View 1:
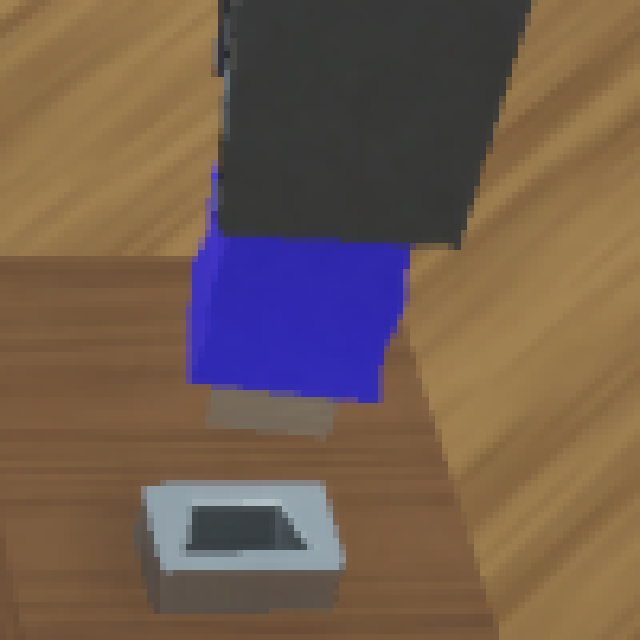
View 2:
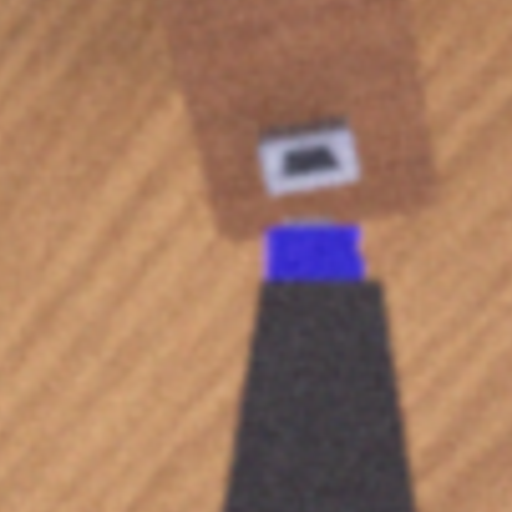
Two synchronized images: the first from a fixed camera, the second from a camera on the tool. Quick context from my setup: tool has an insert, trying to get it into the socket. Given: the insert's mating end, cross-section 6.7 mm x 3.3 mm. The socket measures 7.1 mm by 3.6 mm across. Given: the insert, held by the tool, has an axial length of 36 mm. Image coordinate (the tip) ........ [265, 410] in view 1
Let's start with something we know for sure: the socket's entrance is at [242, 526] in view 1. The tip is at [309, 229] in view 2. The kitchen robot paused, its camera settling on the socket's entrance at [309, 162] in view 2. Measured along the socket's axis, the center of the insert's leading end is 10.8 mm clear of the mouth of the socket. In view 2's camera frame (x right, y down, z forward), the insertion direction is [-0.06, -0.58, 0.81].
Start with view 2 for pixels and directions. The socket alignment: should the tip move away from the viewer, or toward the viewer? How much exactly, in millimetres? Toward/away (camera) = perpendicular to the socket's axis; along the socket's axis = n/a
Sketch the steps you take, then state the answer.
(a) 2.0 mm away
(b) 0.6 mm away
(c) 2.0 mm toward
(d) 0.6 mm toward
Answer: View 2: tip at [309, 229], socket at [309, 162]
View 1: tip at [265, 410], socket at [242, 526]
Let g be the gap along the axis, d the offset away from view 2's camera, and s the offset to the right in view 2
s ≈ -0.7 mm
In view 2 it looks 7.4 mm out along the axis: 0.53 g + 0.85 d = 7.4
In view 1 it looks 6.3 mm out along the axis: 0.72 g - 0.68 d + 0.17 s = 6.3
Solving: g = 10.8 mm, d = 2.0 mm
Answer: c

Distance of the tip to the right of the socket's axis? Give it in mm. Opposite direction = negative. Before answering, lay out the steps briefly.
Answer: Tip at [309, 229], socket at [309, 162]
Gap along the axis ≈ 10.8 mm
Pushed straight in, it lands at [304, 176]
Its miss has a component of 6.1 px to the left
Scale that way ≈ 8.79 px/mm
Offset = 6.1 / 8.79 = 0.7 mm
Answer: -0.7

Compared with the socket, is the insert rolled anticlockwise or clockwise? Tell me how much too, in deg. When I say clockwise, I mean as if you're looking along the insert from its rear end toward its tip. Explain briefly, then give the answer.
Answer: Across its tip, its midline runs from [279, 230] to [338, 228]
Matched to the socket, that would run from [280, 234] to [338, 224]
So it's rolled about 10° clockwise
Answer: 10° clockwise

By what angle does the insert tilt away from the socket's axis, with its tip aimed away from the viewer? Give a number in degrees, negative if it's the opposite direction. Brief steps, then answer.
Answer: Tip at [309, 229]
10 mm back along its center line: [314, 284]
If it were straight, that would be at [313, 283]
The difference has a component of 1.1 px away from the viewer
At about 7.66 px/mm, that's 1.1 / 7.66 = 0.1 mm
Its rear end leans asin(0.1 / 10) = 1° that way, so its tip points toward the viewer
Answer: -1
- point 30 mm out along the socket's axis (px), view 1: [338, 114]
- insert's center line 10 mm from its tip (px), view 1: [298, 274]
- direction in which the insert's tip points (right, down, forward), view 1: [-0.04, 0.68, 0.73]
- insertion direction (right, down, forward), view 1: [-0.04, 0.69, 0.72]
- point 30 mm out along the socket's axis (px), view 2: [324, 322]
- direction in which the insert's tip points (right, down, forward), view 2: [-0.06, -0.59, 0.80]
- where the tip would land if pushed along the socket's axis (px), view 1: [233, 549]
